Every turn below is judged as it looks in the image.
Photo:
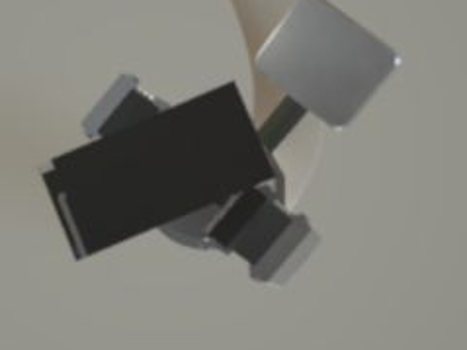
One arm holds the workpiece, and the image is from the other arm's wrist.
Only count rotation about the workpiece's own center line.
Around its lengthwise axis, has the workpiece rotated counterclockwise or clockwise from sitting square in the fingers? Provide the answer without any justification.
clockwise
